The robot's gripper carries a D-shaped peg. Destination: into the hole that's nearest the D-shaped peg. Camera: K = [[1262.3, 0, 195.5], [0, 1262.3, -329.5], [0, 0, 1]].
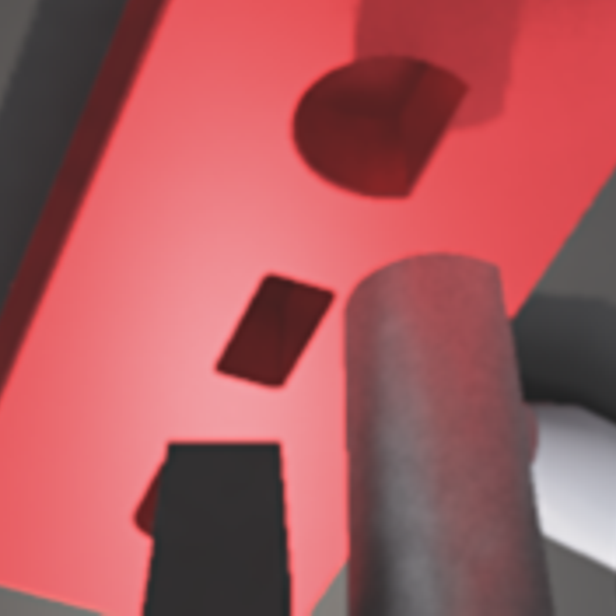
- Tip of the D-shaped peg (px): (440, 316)
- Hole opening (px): (387, 130)
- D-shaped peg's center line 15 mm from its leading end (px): (461, 522)
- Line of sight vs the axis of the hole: 46 degrees
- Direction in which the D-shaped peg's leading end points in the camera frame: [0.08, -0.43, 0.90]
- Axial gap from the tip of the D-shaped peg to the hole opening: 10.2 mm
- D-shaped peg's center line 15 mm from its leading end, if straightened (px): (466, 523)
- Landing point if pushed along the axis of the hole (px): (426, 205)
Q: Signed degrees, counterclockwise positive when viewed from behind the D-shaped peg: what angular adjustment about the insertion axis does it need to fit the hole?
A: -23
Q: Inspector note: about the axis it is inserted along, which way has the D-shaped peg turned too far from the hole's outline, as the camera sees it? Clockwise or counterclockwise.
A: counterclockwise
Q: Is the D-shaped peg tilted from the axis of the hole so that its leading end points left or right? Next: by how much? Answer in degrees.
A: Right, 1 degree
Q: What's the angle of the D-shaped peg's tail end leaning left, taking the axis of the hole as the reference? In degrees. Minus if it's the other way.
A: 1
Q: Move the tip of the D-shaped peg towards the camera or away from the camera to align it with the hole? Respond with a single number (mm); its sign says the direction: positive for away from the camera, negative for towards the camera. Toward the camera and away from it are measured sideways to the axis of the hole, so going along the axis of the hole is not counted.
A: -8.6
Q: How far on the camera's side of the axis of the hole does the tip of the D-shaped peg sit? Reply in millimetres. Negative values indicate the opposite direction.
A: -8.6
